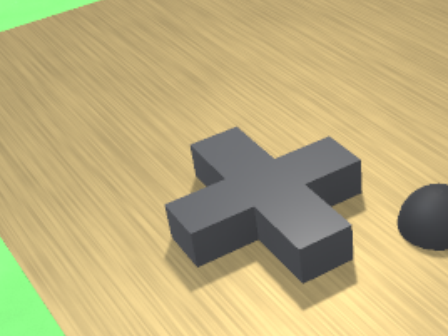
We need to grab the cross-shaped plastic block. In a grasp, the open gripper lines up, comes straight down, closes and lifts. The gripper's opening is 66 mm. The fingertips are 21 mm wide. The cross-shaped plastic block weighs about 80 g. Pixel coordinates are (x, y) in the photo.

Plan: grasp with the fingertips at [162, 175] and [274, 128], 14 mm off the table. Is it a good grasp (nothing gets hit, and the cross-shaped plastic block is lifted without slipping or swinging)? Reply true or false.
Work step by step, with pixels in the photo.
Way in: clear.
The fingers overlap it by 5 mm from their tips.
Width at the pads: 26 mm
Once gripped, the pads press on it head-on.
Weight: about 80 g
Center of mass: [266, 198], 44 mm horizontally from the middle of where it's gripped
The pads can hold that.
Answer: true
